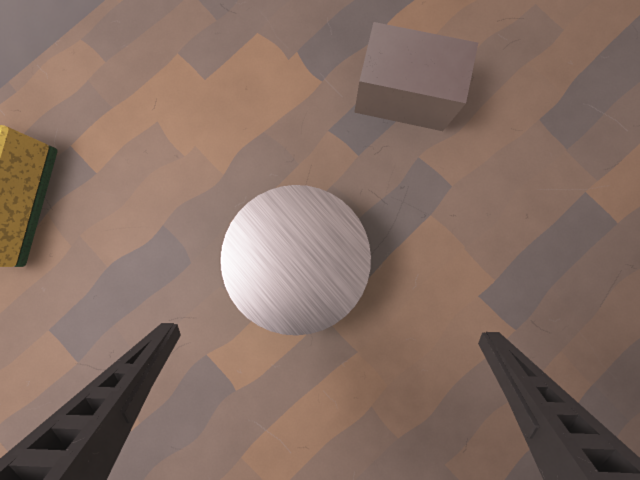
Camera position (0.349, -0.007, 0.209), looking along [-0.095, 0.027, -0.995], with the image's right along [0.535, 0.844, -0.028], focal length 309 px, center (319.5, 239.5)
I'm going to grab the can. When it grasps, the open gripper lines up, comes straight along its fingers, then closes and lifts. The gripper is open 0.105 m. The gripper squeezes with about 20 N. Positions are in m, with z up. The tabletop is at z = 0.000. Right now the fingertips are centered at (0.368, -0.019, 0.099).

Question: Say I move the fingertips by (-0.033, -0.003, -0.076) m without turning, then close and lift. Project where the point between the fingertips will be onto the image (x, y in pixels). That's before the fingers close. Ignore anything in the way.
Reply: (294, 263)

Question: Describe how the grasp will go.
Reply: It's held firmly, and lifts cleanly.
